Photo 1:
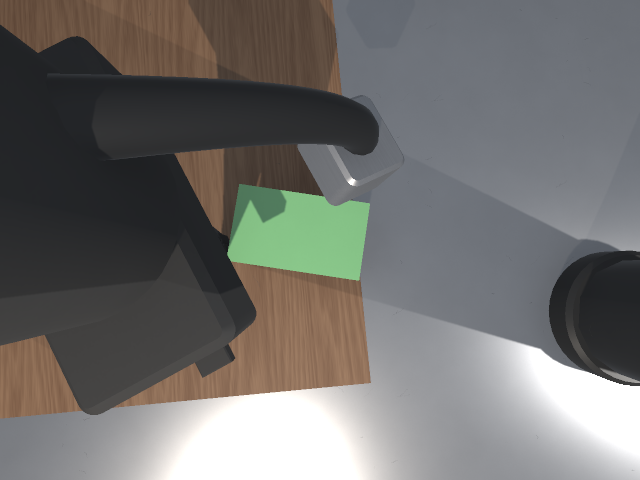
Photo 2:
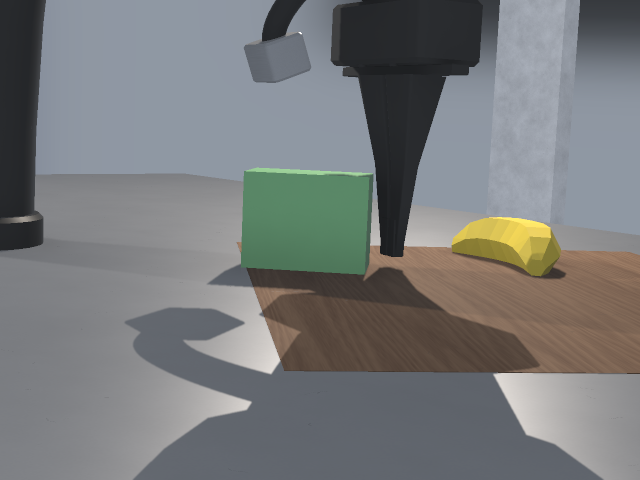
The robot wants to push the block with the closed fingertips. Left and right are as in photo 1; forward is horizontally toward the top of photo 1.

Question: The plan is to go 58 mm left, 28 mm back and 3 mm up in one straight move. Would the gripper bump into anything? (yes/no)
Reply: no
